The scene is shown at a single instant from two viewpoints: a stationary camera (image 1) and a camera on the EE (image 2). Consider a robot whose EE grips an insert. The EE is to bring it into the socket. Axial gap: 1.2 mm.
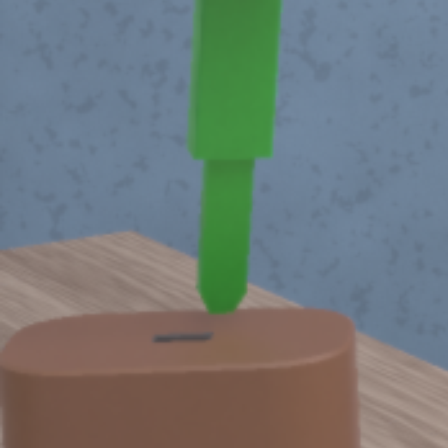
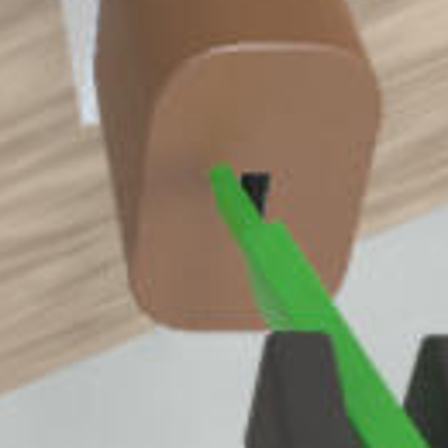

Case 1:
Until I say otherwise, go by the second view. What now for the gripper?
Swing the insert's tail end 9° left and 4° farther from the camera, pivoting on its tip. Twist it 18° clockwise, as seen from its tail end. Shift the insert 2 mm right and 4 mm farther from the camera. Then push it straight in.
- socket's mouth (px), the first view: (182, 337)
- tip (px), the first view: (220, 311)
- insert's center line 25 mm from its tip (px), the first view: (235, 41)
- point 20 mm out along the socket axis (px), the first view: (170, 111)
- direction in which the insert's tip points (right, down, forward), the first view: [-0.11, 0.95, 0.30]
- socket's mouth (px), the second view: (251, 197)
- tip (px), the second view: (216, 177)
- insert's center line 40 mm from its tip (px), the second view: (380, 446)
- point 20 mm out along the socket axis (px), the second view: (291, 341)
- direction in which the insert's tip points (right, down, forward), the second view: [-0.14, -0.60, 0.79]
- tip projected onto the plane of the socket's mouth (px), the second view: (214, 169)
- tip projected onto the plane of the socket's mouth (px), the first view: (220, 325)
